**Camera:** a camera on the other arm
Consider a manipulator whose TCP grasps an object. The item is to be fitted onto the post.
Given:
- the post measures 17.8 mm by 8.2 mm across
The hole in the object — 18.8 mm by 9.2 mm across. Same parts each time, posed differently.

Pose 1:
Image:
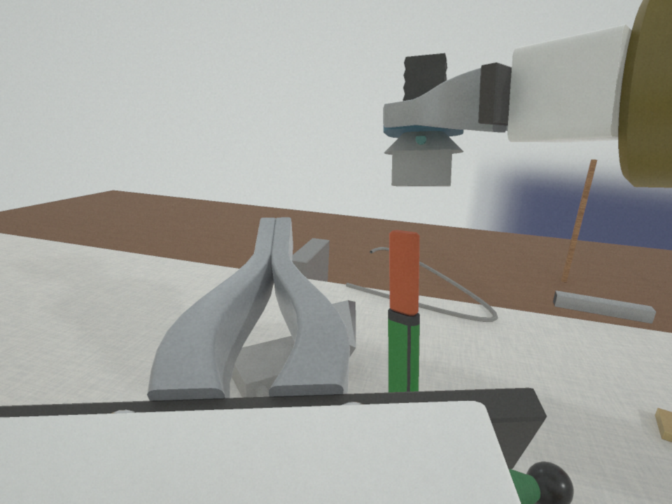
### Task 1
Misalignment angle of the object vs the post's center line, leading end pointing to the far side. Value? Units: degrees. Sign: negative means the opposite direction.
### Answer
-5
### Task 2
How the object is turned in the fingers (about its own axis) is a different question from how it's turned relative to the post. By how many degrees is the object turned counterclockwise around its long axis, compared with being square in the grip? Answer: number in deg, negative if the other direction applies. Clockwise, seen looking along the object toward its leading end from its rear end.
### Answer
28
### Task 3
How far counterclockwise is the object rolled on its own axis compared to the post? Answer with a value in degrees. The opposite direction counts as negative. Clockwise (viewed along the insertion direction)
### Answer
28
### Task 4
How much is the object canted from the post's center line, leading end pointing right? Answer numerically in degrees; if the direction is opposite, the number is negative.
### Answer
-1
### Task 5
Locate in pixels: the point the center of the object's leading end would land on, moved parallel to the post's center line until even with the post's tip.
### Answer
[420, 230]

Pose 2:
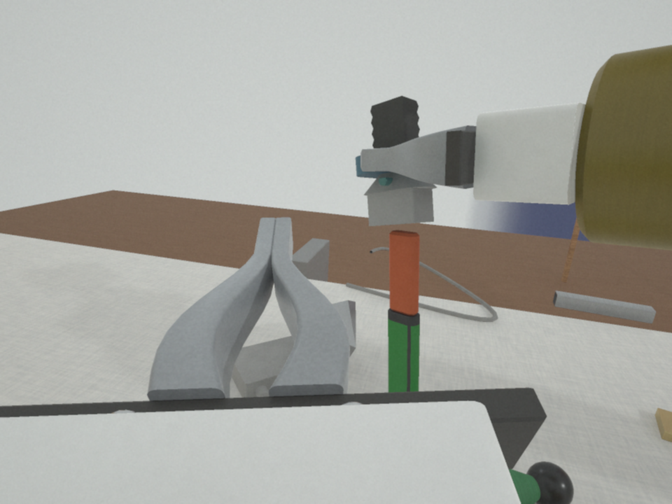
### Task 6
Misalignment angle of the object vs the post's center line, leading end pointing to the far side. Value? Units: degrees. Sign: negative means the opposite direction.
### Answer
-10
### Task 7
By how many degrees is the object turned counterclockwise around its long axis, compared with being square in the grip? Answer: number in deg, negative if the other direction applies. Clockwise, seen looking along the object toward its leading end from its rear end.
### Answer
0
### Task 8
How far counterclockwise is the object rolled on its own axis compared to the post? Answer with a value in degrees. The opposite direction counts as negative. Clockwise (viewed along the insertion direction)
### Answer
2
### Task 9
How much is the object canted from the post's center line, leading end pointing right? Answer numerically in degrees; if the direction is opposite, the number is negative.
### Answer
4
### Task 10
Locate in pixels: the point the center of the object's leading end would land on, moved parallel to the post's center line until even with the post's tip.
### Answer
[401, 232]

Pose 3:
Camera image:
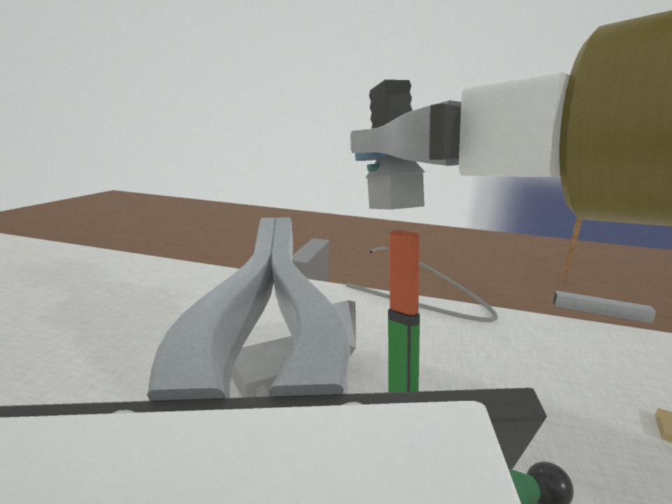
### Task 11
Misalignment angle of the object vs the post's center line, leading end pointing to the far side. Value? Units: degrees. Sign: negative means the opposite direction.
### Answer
-4
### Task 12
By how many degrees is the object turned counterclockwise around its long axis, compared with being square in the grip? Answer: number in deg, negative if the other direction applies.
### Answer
-27
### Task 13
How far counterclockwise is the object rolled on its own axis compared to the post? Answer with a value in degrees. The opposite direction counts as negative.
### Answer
-27
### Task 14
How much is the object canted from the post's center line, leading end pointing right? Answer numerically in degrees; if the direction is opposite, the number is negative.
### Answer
3
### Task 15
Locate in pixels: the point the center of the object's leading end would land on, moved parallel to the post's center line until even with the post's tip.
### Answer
[395, 230]
